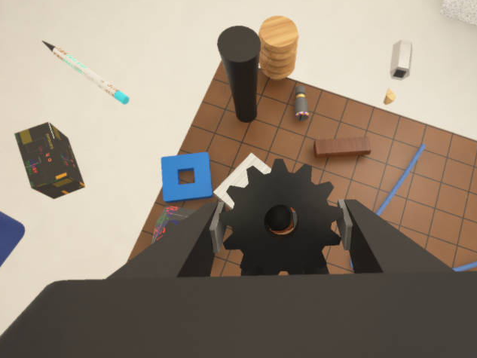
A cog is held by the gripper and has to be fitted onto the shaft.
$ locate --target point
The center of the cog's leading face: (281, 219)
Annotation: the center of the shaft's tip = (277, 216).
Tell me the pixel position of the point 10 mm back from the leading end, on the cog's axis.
(281, 221)

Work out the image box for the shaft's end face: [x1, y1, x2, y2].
[264, 203, 290, 229]

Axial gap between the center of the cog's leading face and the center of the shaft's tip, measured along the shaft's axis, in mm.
Unclear from nearly end-on: about 0 to 9 mm. A look from the side would settle it.

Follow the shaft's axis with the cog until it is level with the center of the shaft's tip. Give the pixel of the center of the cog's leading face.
(281, 218)

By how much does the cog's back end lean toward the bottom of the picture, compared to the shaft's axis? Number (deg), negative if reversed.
-1

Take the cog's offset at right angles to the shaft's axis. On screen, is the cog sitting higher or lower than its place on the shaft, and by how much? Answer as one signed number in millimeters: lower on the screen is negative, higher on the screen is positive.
-1.0 mm

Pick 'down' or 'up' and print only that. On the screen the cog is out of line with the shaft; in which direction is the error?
down

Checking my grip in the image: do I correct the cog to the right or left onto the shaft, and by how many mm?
Left, 1.5 mm
